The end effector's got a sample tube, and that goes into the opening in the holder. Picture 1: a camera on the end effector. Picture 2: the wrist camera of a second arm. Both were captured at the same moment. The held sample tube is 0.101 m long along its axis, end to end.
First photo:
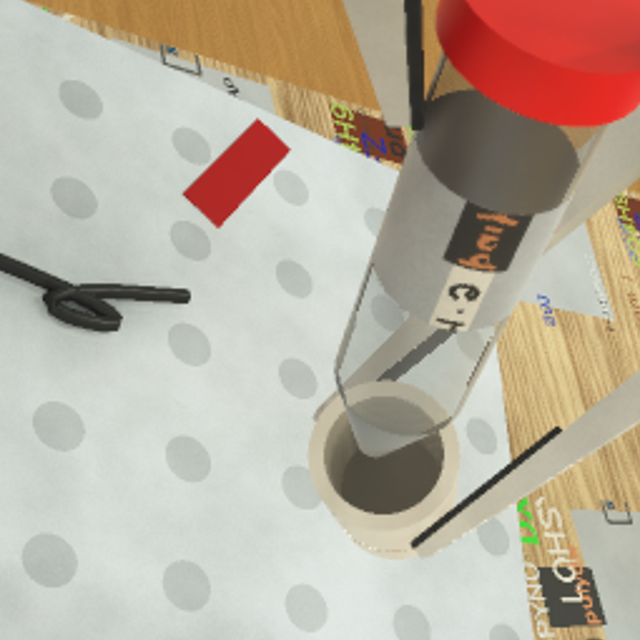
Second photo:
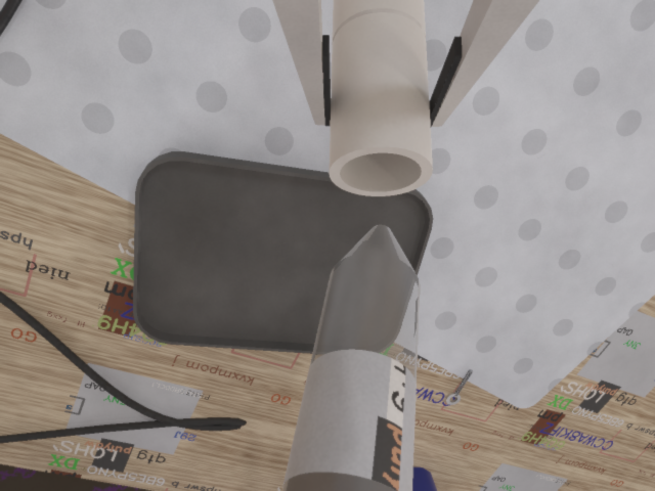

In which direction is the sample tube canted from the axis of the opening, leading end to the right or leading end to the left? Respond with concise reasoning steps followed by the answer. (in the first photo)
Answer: Leading end at x=373, y=444
50 mm back along its center line: x=447, y=270
If it were straight, that would be at x=354, y=383
The difference has a component of 91.5 px to the right
At about 6.67 px/mm, that's 91.5 / 6.67 = 13.7 mm
Its rear end leans asin(13.7 / 50) = 16° that way, so its leading end points to the left
Answer: left
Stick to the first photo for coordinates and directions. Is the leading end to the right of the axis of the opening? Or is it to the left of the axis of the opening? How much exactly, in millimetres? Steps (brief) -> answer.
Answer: Leading end at x=373, y=444, opening at x=383, y=454
Gap along the axis ≈ 18.2 mm
Pushed straight in, it lands at x=377, y=460
Its miss has a component of 5.8 px to the left
Scale that way ≈ 4.97 px/mm
Offset = 5.8 / 4.97 = 1.2 mm
Answer: left, 1.2 mm
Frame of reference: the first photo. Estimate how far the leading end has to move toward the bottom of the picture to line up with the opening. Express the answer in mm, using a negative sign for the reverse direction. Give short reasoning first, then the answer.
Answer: Leading end at x=373, y=444, opening at x=383, y=454
Gap along the axis ≈ 18.2 mm
Pushed straight in, it lands at x=377, y=460
Its miss has a component of 5.1 px toward the bottom of the picture
Scale that way ≈ 4.9 px/mm
Offset = 5.1 / 4.9 = 1.0 mm
Answer: -1.0
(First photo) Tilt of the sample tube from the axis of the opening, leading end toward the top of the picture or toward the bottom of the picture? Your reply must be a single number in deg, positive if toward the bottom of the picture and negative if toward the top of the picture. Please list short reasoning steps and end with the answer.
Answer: Leading end at x=373, y=444
50 mm back along its center line: x=447, y=270
If it were straight, that would be at x=354, y=383
The difference has a component of 124.1 px toward the top of the picture
At about 6.46 px/mm, that's 124.1 / 6.46 = 19.2 mm
Its rear end leans asin(19.2 / 50) = 23° that way, so its leading end points toward the bottom of the picture
Answer: 23
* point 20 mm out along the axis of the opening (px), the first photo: x=378, y=436
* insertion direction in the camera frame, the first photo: [0.02, 0.17, 0.98]
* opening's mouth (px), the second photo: x=380, y=174
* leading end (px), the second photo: x=381, y=232
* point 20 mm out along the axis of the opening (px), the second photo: x=381, y=236
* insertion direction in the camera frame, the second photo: [0.02, -0.95, 0.32]
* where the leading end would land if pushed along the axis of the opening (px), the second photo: x=380, y=176
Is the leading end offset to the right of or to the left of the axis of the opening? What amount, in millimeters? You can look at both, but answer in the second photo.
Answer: 0.0 mm
